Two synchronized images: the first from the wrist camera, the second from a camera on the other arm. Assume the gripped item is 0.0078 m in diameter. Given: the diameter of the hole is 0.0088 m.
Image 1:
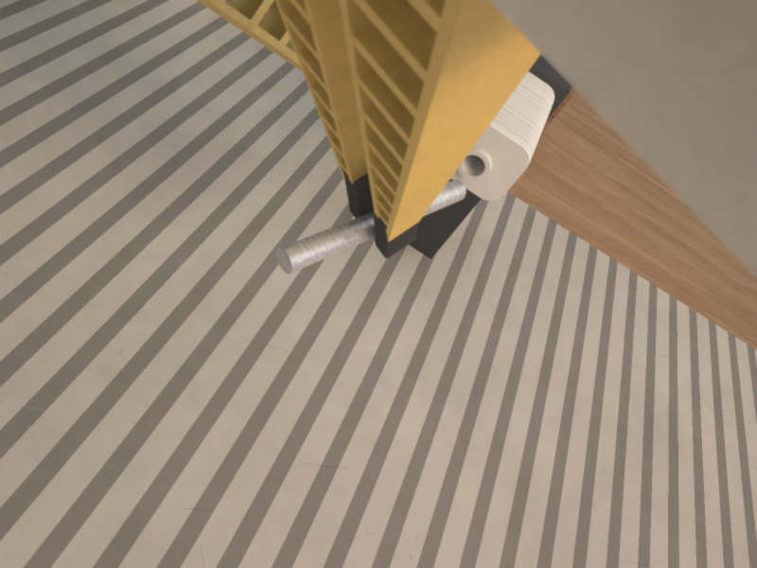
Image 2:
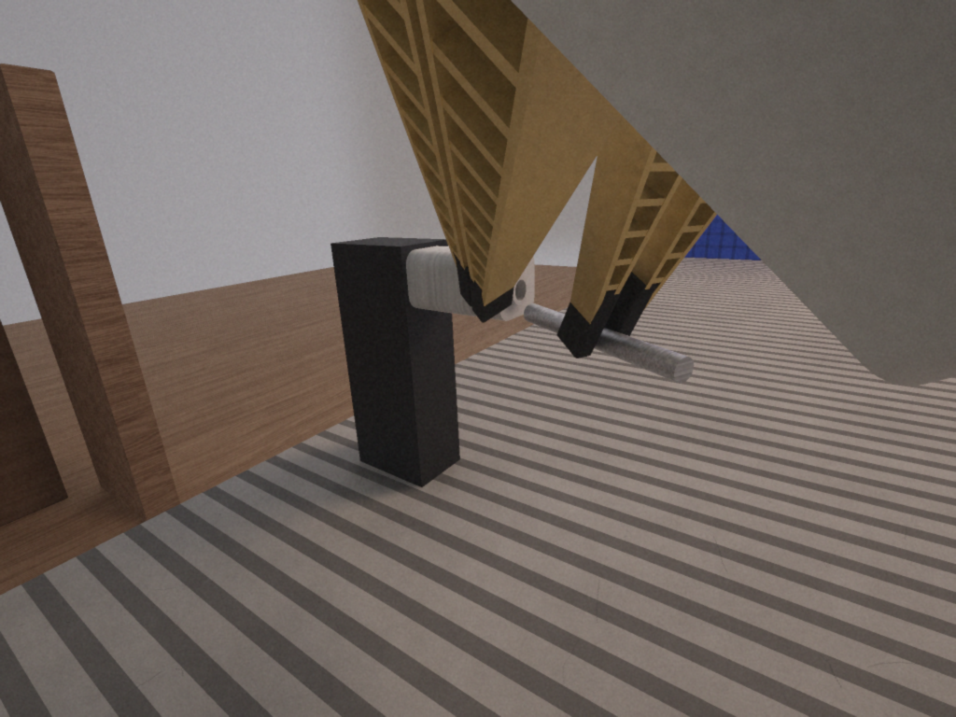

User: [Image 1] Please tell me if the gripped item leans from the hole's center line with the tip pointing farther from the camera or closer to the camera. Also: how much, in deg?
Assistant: farther, 3 degrees
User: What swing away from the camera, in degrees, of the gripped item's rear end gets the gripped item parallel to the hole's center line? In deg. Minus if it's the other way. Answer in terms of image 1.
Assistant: 3
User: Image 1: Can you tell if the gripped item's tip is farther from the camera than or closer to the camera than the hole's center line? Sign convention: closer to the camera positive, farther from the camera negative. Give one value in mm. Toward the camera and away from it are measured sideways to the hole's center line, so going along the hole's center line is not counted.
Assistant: -8.9
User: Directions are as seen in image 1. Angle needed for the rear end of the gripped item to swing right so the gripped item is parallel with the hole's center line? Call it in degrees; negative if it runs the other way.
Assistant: 26
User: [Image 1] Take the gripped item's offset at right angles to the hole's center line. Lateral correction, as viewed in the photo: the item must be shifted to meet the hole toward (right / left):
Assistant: Right
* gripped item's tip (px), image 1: (457, 190)
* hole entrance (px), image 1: (473, 165)
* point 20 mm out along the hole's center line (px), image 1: (456, 197)
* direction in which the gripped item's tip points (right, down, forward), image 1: [0.74, -0.37, 0.56]
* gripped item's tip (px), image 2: (531, 312)
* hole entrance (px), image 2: (520, 290)
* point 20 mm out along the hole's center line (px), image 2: (565, 294)
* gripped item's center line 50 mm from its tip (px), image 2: (617, 345)
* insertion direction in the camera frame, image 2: [-0.81, -0.16, 0.56]
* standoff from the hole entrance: 5.0 mm
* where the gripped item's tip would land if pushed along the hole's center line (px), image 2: (521, 311)
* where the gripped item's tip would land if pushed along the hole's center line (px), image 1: (461, 182)
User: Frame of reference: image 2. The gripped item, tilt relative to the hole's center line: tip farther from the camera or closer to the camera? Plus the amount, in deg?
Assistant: farther, 26 degrees
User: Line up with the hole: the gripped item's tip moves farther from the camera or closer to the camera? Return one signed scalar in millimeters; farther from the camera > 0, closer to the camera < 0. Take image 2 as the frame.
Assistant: -2.5
